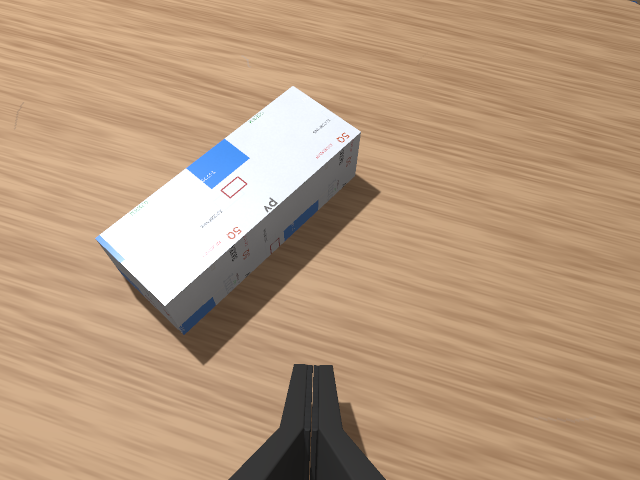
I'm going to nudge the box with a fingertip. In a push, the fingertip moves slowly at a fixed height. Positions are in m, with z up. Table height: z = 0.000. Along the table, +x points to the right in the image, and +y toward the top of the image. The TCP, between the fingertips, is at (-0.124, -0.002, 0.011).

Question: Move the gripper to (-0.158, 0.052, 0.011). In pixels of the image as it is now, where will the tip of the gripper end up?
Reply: (221, 237)

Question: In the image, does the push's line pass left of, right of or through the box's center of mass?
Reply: Left of it

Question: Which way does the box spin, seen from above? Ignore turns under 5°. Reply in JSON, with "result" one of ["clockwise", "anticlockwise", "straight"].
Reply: {"result": "clockwise"}

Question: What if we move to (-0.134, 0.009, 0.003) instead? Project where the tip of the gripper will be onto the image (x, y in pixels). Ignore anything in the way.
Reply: (283, 363)

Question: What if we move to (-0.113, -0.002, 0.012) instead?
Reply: (348, 390)

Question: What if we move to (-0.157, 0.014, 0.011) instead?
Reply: (211, 340)
